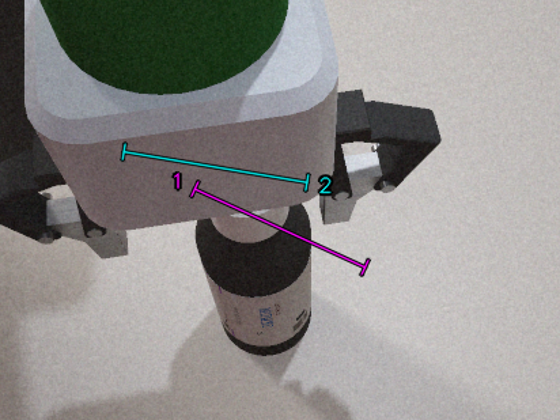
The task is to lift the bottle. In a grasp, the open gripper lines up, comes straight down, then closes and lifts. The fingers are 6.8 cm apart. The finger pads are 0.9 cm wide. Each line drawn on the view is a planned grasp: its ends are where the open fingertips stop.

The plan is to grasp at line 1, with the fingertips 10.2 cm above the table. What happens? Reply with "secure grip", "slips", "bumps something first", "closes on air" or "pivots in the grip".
secure grip
